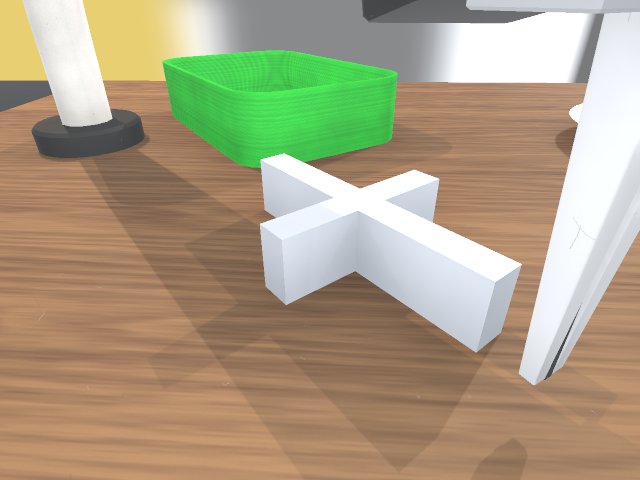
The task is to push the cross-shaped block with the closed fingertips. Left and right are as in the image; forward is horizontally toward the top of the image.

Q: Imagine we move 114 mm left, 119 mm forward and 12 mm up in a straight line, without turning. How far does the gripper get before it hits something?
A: About 21 mm
